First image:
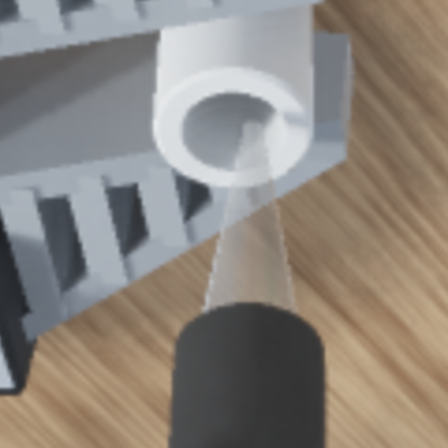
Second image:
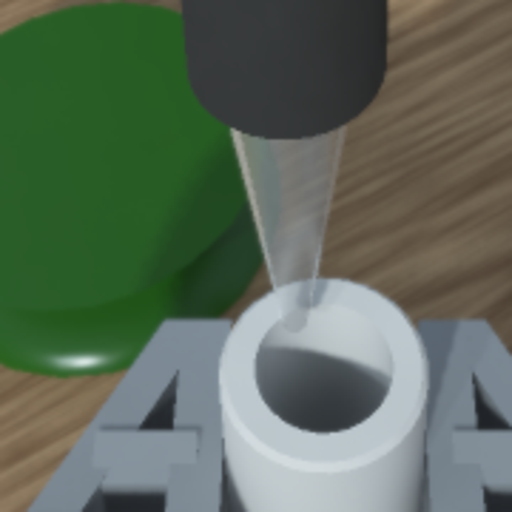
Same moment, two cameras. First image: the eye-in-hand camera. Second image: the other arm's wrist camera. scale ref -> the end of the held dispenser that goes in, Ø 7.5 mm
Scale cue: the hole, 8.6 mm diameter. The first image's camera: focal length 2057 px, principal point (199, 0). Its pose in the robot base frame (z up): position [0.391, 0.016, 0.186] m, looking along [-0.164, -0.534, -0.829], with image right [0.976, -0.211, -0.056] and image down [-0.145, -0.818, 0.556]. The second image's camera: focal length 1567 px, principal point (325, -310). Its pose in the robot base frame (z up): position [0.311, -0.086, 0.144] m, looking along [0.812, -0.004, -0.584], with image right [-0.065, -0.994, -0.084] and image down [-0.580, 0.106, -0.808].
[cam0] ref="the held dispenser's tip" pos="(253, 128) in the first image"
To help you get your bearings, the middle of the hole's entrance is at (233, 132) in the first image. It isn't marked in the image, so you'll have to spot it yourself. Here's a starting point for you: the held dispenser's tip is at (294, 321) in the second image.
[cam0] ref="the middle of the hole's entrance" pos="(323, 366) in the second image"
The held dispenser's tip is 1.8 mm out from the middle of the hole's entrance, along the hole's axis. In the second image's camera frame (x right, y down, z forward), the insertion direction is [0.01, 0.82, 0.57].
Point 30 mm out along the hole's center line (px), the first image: (225, 421)
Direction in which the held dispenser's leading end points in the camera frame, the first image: [0.03, -0.62, 0.79]
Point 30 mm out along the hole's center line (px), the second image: (320, 29)
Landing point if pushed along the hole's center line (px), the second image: (295, 338)
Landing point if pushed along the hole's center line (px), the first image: (253, 113)
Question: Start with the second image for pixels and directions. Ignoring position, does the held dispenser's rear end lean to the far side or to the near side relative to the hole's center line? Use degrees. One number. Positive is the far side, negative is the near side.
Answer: 0
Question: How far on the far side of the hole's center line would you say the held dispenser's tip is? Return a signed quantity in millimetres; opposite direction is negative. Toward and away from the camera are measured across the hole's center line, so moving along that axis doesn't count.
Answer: 1.9
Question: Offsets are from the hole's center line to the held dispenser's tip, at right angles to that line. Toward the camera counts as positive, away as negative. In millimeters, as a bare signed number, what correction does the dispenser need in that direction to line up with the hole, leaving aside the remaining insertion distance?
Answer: 1.9
